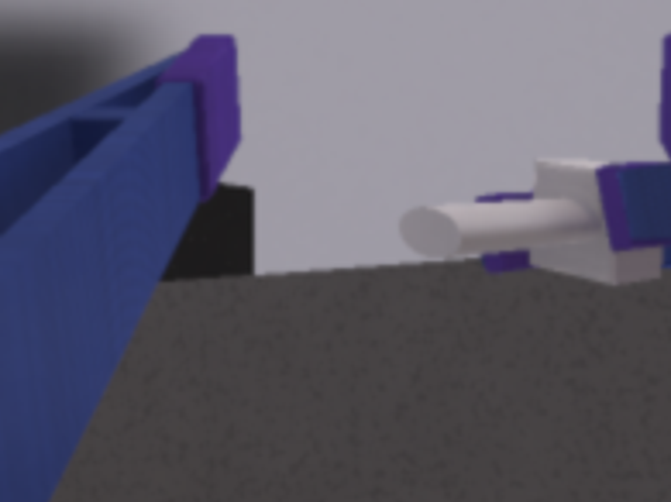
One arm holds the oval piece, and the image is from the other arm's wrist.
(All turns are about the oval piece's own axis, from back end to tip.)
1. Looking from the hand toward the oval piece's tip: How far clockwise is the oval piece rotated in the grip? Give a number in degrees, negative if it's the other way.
-18

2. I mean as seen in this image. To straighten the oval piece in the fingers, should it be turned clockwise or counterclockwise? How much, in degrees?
18 degrees counterclockwise

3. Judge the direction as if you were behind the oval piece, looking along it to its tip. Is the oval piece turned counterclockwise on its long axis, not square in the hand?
Yes

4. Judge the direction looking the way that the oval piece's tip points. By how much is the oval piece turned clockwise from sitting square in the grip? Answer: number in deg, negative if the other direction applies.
-18
